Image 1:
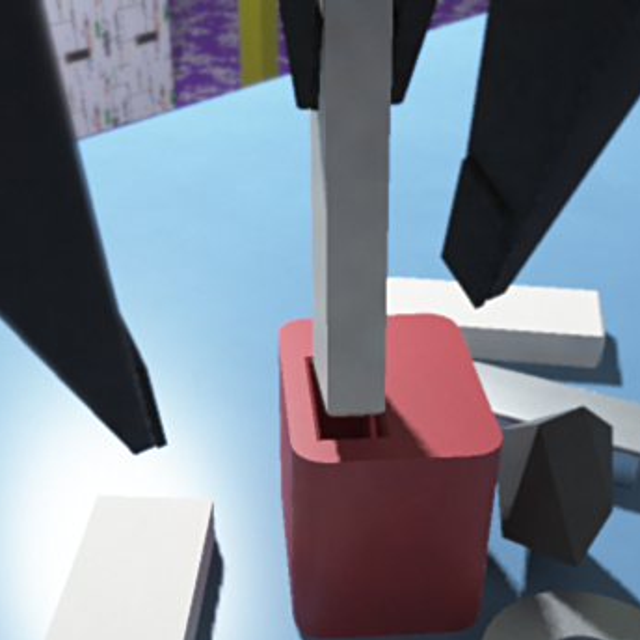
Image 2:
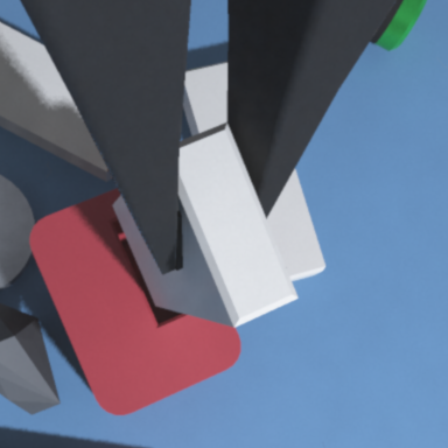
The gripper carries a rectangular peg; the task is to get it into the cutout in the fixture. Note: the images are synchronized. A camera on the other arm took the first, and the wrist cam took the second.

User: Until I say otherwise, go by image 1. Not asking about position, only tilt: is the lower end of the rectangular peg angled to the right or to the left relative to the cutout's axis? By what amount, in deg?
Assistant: 1° right

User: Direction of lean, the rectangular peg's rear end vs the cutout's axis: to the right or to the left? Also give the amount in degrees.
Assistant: 1° left

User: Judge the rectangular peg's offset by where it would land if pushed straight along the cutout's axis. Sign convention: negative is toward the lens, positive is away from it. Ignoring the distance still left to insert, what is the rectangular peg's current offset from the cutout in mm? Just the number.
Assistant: -4.2

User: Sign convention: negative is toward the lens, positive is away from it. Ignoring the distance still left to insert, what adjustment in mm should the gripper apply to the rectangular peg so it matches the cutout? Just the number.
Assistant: 4.2

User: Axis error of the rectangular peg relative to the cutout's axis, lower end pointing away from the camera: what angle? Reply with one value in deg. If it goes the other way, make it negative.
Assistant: -10

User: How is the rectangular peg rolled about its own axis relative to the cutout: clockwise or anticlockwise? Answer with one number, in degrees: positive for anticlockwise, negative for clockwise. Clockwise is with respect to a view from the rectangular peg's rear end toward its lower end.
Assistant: 1

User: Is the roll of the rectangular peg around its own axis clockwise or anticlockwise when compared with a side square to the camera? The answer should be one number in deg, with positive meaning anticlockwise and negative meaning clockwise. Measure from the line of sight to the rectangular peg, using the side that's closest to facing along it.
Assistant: 7
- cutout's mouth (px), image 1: (344, 394)
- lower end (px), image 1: (346, 389)
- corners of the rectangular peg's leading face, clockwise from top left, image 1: (318, 367), (359, 364), (378, 413), (332, 416)
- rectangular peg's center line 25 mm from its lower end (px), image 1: (347, 284)
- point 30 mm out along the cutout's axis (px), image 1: (347, 280)
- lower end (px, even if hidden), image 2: (152, 248)
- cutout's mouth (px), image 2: (156, 263)
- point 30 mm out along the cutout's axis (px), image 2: (166, 242)
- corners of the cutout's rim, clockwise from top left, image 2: (112, 221), (155, 204), (201, 305), (158, 324)
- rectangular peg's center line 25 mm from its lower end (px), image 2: (166, 243)
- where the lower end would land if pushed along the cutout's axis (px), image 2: (151, 250)
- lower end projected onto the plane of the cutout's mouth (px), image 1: (346, 404)
